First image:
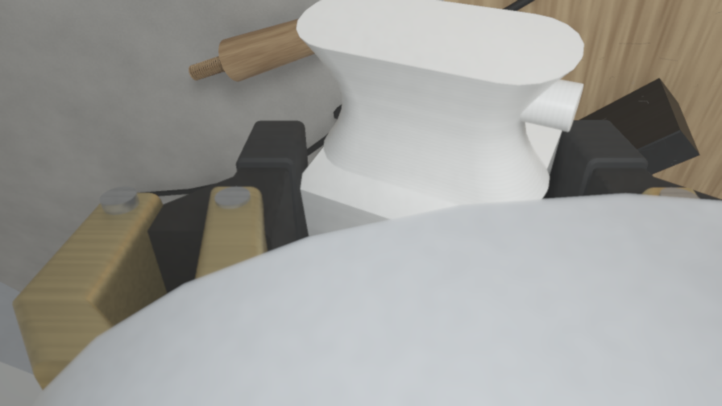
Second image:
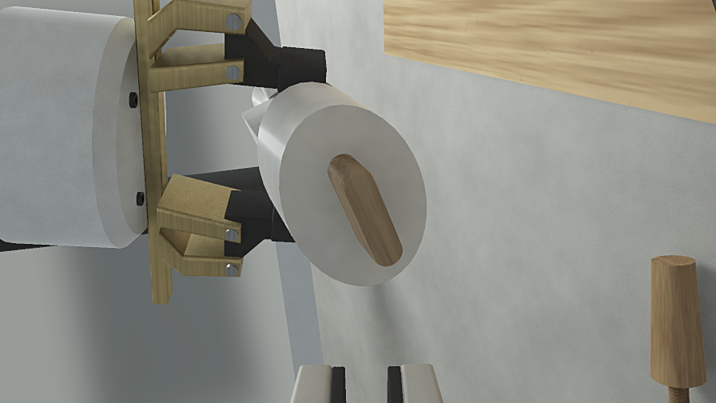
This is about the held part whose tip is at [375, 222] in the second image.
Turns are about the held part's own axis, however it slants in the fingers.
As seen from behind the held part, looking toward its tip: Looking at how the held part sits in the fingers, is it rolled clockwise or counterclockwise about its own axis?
clockwise

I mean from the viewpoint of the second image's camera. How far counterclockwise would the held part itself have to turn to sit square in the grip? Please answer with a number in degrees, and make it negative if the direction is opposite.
-26.7

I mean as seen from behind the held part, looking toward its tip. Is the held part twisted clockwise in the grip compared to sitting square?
yes
